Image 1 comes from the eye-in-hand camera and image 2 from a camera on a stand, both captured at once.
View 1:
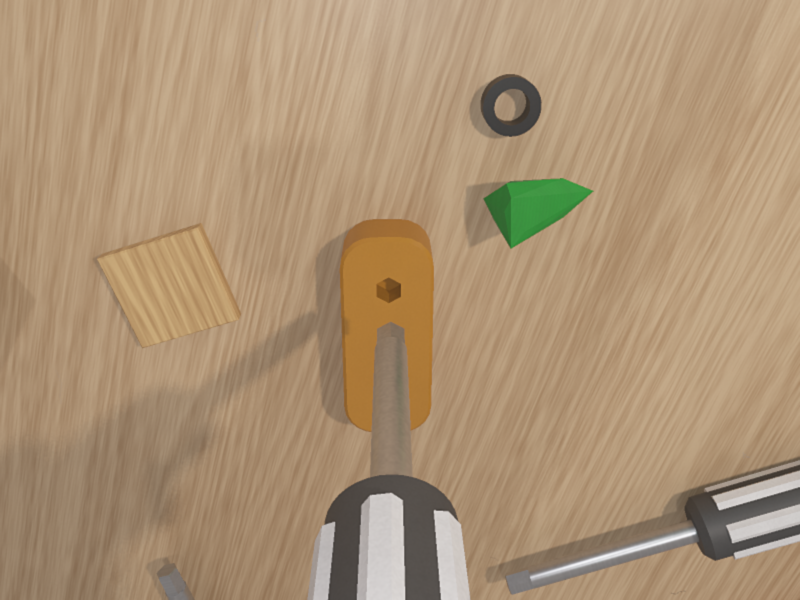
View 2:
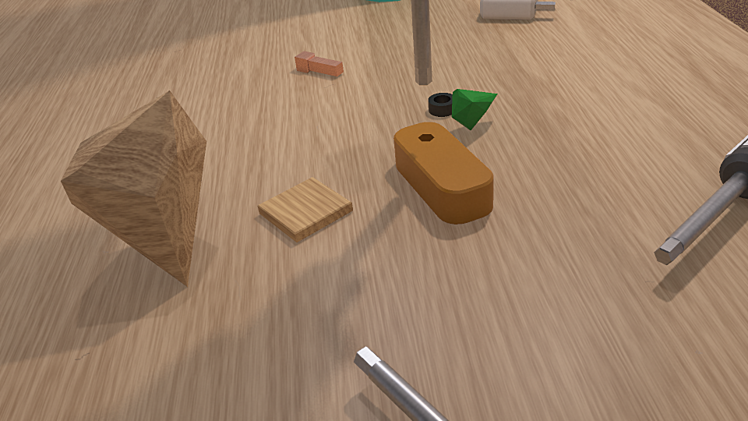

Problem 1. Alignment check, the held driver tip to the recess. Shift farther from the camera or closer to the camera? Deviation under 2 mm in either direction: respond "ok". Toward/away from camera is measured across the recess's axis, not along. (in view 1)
ok
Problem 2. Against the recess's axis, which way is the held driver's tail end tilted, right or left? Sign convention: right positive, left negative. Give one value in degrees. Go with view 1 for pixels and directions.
0
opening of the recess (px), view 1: (388, 290)
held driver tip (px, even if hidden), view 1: (390, 334)
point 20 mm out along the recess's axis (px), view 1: (388, 316)
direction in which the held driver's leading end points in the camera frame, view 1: [-0.01, -0.41, 0.91]
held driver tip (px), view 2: (423, 82)
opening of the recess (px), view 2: (426, 137)
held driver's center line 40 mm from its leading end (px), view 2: (420, 9)
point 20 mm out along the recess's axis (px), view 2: (424, 106)
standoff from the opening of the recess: 33.7 mm
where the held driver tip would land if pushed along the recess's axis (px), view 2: (426, 137)
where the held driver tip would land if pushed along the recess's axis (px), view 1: (390, 289)
